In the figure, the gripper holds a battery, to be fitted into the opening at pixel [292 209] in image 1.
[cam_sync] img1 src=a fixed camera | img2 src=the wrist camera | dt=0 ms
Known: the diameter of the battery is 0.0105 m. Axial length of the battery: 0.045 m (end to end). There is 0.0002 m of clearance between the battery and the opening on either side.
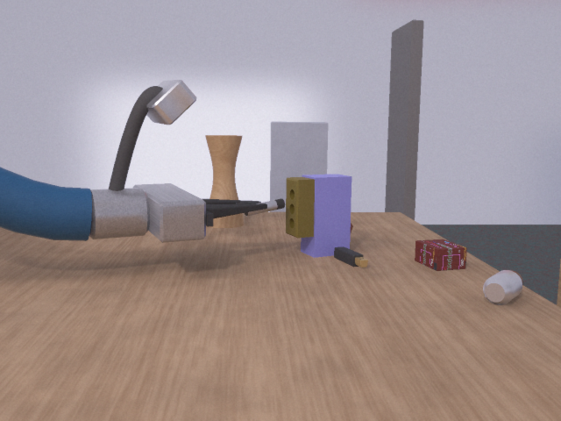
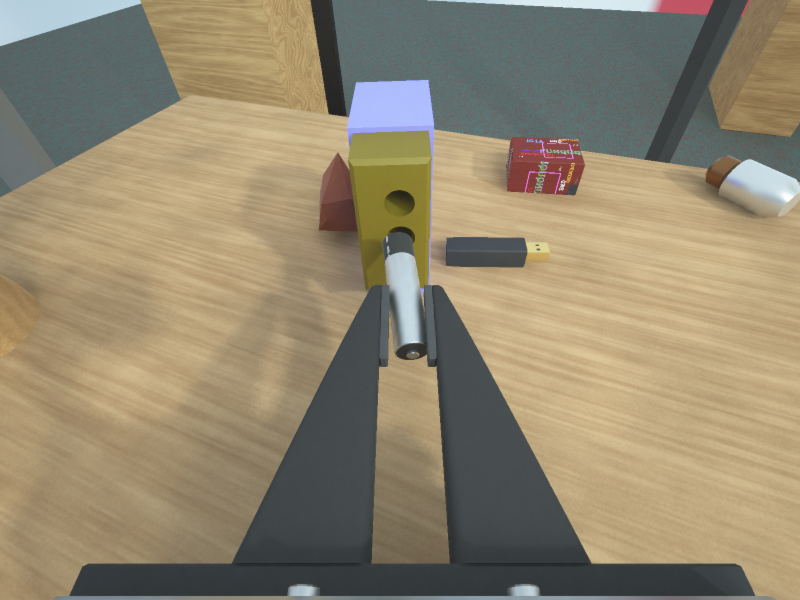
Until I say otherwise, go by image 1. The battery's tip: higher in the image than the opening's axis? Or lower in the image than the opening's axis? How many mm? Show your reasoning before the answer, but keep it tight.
Leading end at (282, 203), opening at (292, 209)
Gap along the axis ≈ 10.5 mm
Pushed straight in, it lands at (291, 202)
Its miss has a component of 6.2 px up in the image
Scale that way ≈ 0.95 px/mm
Offset = 6.2 / 0.95 = 6.5 mm
Answer: higher, 6.5 mm
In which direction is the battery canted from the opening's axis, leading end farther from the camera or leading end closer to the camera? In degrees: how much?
farther, 5°
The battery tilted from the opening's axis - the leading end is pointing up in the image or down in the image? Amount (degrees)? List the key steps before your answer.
Leading end at (282, 203)
10 mm back along its center line: (274, 205)
If it were straight, that would be at (274, 203)
The difference has a component of 1.3 px down in the image
At about 0.96 px/mm, that's 1.3 / 0.96 = 1.4 mm
Its back end leans asin(1.4 / 10) = 8° that way, so its leading end points up in the image
Answer: up, 8°
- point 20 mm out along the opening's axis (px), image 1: (274, 210)
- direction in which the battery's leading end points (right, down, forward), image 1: [0.85, -0.19, 0.49]
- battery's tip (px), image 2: (397, 242)
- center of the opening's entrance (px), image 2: (400, 238)
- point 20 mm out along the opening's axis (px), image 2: (400, 274)
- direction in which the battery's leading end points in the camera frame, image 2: [-0.10, -0.80, 0.59]
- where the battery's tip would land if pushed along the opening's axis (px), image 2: (397, 224)
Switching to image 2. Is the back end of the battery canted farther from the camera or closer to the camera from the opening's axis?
farther
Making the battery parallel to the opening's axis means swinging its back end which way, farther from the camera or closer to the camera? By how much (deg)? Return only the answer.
closer, 7°
